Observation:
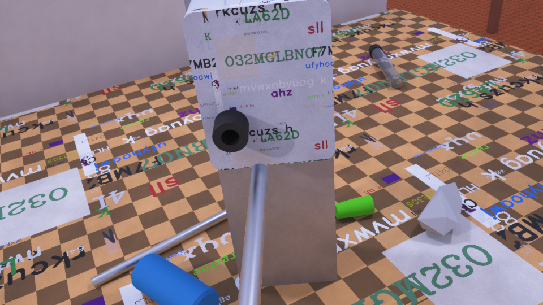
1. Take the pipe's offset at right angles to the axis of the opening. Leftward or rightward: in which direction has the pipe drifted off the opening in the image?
Rightward
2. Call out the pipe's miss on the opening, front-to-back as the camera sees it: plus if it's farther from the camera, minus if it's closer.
+17.4 mm
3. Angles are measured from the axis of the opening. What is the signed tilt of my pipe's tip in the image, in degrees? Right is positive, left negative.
3°
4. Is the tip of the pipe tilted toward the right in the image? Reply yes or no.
yes
